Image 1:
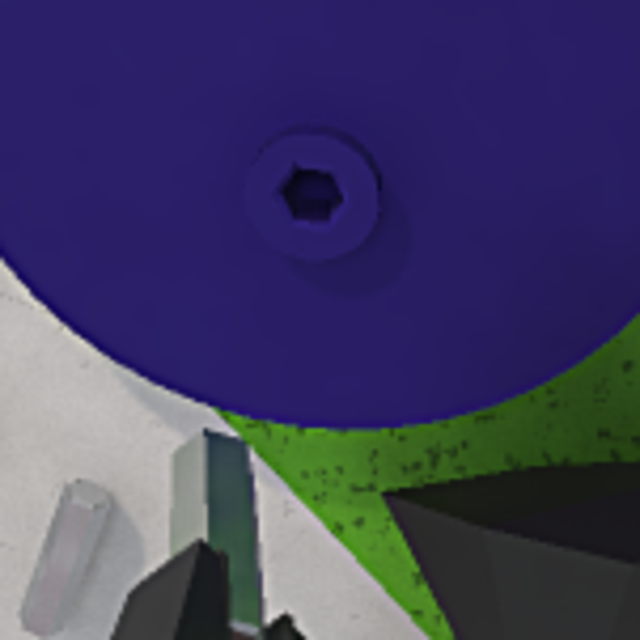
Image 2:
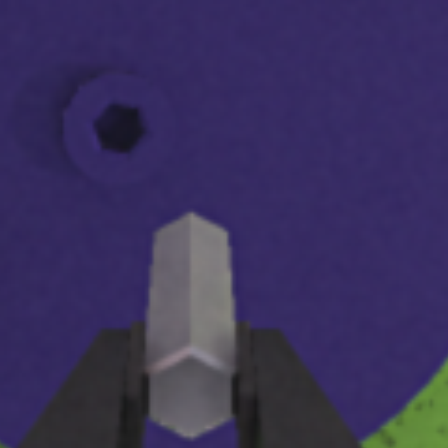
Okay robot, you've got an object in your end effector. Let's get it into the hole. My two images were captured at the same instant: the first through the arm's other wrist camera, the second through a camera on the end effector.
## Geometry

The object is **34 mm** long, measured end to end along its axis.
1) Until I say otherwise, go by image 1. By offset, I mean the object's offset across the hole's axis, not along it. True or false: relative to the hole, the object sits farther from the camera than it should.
False
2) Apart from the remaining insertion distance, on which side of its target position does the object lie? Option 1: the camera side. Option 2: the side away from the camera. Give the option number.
1
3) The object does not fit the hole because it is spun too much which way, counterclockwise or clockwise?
clockwise
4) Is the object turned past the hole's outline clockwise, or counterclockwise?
clockwise
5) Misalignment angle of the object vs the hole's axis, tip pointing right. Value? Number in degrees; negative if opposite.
-11
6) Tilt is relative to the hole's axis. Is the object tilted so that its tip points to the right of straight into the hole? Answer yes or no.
no
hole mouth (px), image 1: [311, 198]
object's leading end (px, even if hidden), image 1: [212, 463]
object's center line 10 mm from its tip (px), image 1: [214, 513]
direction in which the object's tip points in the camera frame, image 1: [0.02, -0.63, 0.78]
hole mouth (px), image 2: [119, 129]
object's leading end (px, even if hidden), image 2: [191, 249]
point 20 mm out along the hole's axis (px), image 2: [128, 144]
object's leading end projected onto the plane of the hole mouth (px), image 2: [128, 142]
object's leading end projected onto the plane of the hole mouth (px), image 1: [317, 181]
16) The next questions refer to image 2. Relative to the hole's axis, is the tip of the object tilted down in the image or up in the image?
up
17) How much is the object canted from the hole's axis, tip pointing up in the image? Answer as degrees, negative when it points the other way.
+9
